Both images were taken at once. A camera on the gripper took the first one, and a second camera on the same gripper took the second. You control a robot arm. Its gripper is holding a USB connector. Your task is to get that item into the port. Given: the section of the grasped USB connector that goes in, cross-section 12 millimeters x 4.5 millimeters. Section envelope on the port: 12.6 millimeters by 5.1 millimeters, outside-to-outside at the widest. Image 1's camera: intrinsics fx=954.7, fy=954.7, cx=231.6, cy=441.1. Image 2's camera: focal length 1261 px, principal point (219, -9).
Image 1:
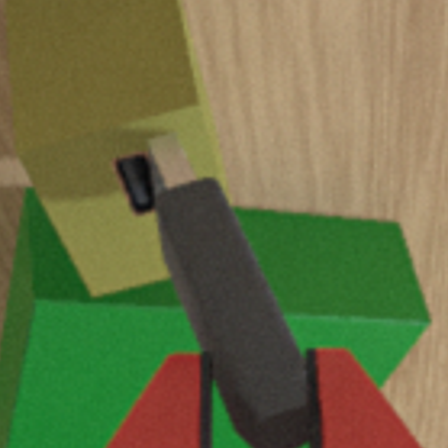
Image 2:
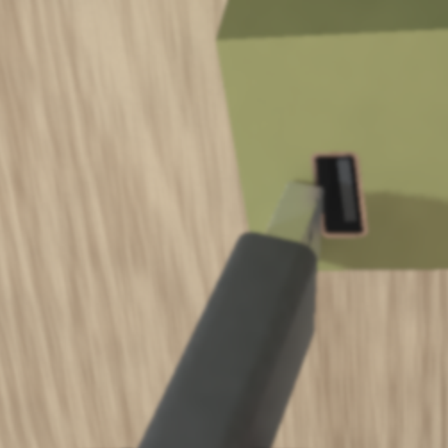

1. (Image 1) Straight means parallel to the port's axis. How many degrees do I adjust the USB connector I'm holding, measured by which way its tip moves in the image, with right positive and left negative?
10°

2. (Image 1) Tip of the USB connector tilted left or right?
Left

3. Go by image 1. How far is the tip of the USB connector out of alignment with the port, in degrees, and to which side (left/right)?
10 degrees, left

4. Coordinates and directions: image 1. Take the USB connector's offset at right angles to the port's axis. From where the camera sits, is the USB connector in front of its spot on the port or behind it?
in front

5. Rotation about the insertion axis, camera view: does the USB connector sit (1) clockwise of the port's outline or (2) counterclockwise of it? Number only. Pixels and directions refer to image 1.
1

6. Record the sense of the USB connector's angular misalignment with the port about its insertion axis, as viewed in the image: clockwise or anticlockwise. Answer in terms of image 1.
clockwise

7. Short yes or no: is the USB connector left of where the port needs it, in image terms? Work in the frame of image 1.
No
